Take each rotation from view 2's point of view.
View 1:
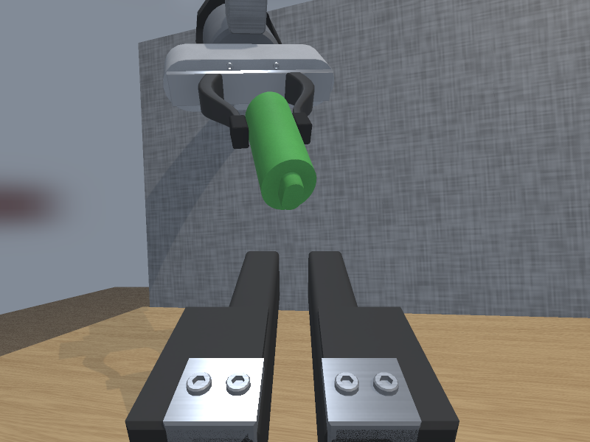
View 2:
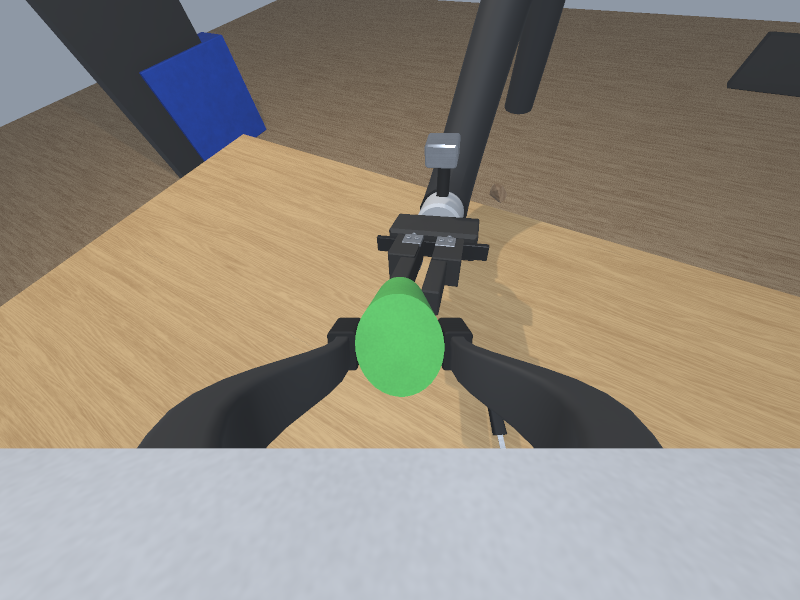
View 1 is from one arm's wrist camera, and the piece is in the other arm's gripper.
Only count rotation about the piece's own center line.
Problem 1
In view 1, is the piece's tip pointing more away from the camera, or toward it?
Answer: Toward
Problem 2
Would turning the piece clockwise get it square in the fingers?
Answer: Yes
